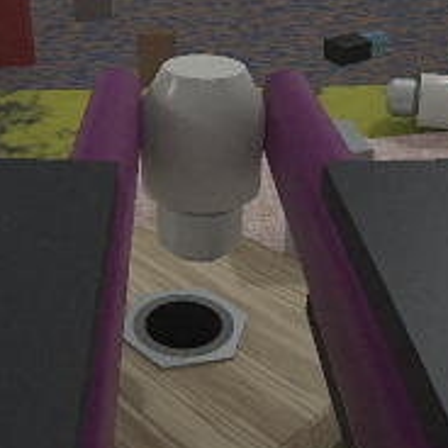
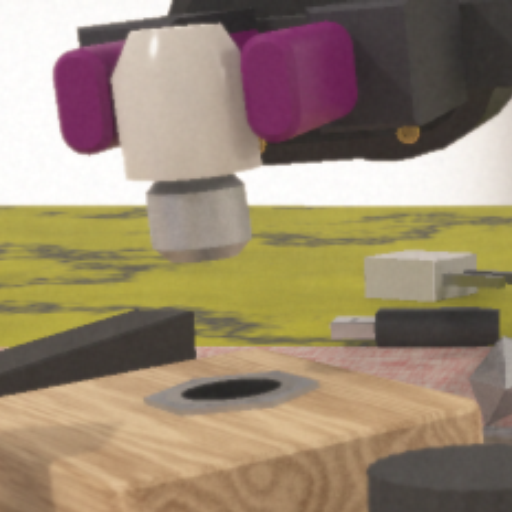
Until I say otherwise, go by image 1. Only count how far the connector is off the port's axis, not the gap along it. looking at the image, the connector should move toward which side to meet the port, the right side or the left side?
the left side
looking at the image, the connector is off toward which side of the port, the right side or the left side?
the right side
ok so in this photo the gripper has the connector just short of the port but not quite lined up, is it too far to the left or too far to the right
too far to the right
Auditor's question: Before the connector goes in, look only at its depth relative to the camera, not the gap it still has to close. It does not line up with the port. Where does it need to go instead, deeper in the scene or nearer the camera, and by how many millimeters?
Deeper in the scene, 2.5 mm
